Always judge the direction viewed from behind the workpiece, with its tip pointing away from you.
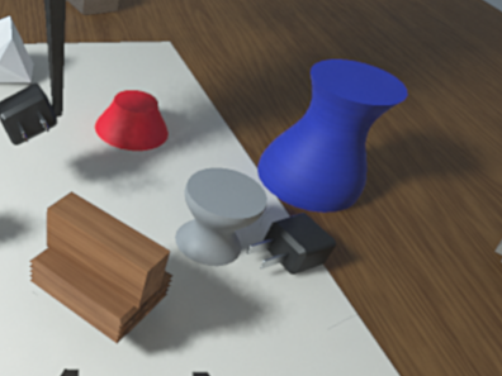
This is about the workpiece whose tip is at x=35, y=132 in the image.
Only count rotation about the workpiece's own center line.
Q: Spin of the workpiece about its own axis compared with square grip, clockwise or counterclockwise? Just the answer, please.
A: clockwise
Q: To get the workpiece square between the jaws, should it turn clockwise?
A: no
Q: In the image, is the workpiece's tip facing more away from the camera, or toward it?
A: toward
